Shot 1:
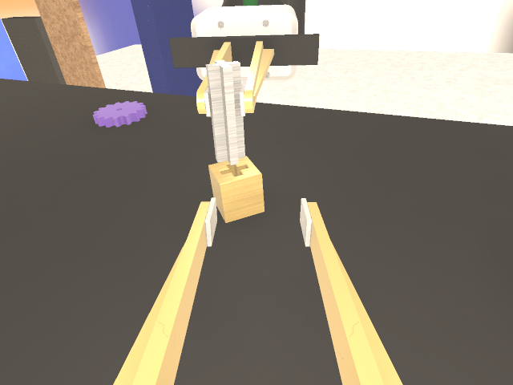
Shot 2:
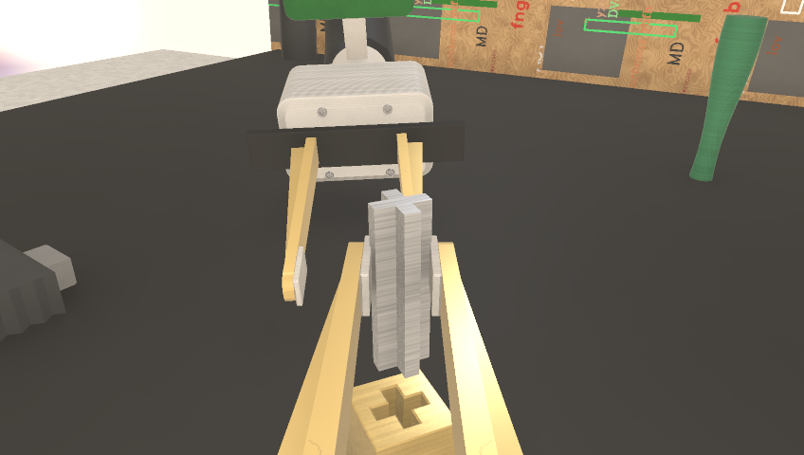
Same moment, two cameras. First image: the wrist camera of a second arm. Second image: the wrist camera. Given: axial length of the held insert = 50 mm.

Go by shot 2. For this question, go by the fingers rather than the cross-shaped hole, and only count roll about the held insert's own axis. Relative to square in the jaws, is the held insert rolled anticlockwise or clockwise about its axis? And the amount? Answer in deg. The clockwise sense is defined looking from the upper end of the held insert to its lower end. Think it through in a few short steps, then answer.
Across its lower end, its midline runs from (376, 366) to (426, 352)
Square in the fingers, that would run from (374, 359) to (428, 359)
So it's rolled about 23° anticlockwise
=> Anticlockwise, 23°
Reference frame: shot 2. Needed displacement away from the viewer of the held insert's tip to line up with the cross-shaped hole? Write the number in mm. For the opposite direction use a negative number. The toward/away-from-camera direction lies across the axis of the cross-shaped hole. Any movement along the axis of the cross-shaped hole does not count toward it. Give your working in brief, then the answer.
Shot 2: lower end at (401, 359), cross-shaped hole at (400, 405)
Shot 1: lower end at (230, 158), cross-shaped hole at (234, 169)
Let g be the gap along the axis, d the offset away from shot 2's camera, and s the offset to the right in shot 2
s ≈ -0.2 mm
In shot 2 it looks 12.8 mm out along the axis: 0.72 g + 0.69 d = 12.8
In shot 1 it looks 6.2 mm out along the axis: 0.87 g - 0.48 d + 0.1 s = 6.2
Solving: g = 11.0 mm, d = 7.0 mm
=> -7.0
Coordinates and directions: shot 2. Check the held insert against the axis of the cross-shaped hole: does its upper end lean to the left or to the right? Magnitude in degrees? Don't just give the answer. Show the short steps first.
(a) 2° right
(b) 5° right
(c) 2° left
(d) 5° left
Lower end at (401, 359)
50 mm back along its center line: (400, 202)
If it were straight, that would be at (408, 202)
The difference has a component of 8.1 px to the left
At about 3.96 px/mm, that's 8.1 / 3.96 = 2.0 mm
Its upper end leans asin(2.0 / 50) = 2° that way, so its lower end points to the right
=> c
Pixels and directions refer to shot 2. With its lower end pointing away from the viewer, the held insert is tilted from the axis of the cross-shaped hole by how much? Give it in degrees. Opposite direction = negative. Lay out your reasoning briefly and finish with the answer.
Lower end at (401, 359)
50 mm back along its center line: (400, 202)
If it were straight, that would be at (408, 202)
The difference has a component of 0.4 px toward the viewer
At about 1.58 px/mm, that's 0.4 / 1.58 = 0.3 mm
Its upper end leans asin(0.3 / 50) = 0° that way
=> 0
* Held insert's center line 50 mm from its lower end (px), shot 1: (223, 64)
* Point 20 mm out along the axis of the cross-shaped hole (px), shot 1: (230, 138)
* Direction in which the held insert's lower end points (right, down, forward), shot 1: [0.02, 0.83, 0.56]
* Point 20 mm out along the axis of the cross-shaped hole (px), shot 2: (402, 350)
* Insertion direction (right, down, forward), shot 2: [-0.04, 0.90, 0.44]
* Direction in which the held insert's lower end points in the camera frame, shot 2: [0.01, 0.90, 0.44]
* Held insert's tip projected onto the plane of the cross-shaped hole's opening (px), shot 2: (400, 388)
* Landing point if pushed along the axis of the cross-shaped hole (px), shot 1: (232, 175)
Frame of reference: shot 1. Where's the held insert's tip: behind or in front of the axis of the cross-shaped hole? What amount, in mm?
In front, 6.9 mm
